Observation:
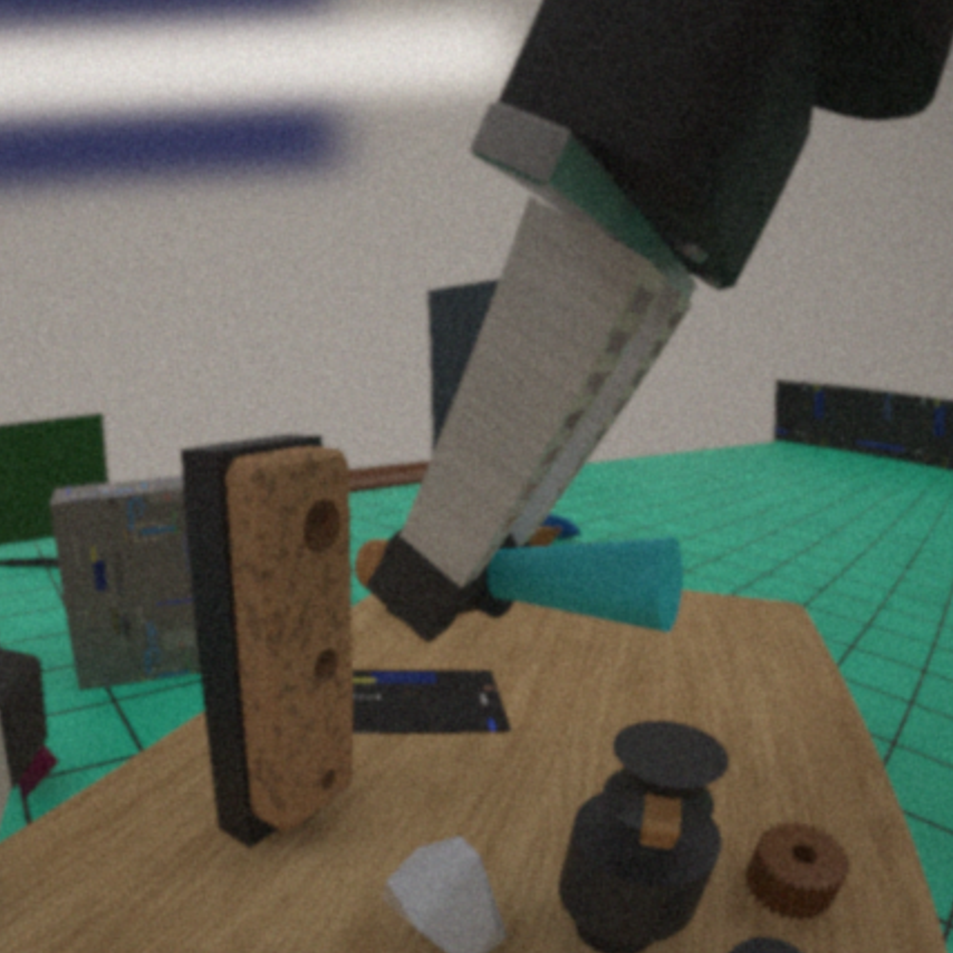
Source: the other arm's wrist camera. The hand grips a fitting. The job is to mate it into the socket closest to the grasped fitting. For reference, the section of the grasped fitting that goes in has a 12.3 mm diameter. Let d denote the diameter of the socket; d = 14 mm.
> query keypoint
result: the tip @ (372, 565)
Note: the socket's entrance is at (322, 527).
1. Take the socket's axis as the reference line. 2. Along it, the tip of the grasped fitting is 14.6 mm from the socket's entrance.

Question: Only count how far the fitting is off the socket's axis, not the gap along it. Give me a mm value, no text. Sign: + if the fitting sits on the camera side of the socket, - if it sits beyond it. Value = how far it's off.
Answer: -2.7
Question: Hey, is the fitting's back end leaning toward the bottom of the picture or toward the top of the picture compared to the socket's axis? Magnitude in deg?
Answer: 6° up
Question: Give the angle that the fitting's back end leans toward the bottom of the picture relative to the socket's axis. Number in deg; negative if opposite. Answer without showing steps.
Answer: -6
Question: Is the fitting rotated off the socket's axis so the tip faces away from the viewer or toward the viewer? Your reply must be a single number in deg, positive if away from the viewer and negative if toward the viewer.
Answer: +8
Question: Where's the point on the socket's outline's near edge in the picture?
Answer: (304, 523)
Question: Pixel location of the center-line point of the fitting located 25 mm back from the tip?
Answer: (459, 571)
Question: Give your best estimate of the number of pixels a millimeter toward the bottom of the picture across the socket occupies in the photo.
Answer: 4.1
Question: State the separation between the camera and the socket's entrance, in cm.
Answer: 15.7 cm
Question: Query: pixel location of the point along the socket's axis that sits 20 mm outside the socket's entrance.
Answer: (389, 538)
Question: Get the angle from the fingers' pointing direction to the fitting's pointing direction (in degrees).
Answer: 51
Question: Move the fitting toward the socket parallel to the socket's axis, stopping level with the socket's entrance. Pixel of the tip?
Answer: (324, 555)
